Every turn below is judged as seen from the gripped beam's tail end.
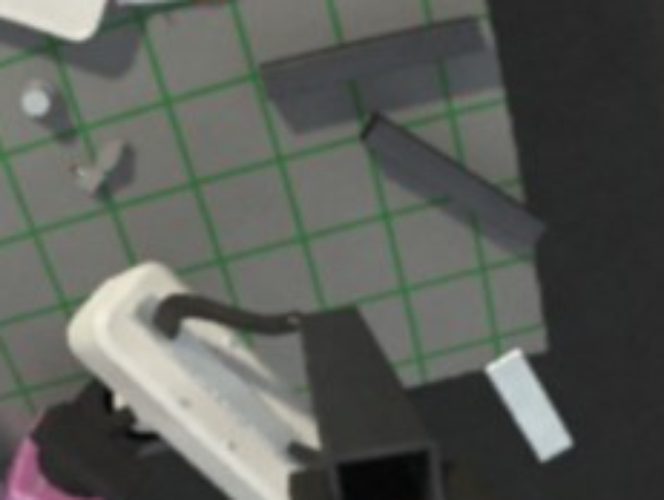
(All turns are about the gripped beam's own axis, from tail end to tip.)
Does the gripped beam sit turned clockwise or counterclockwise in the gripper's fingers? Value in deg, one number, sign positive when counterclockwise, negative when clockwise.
+7.0
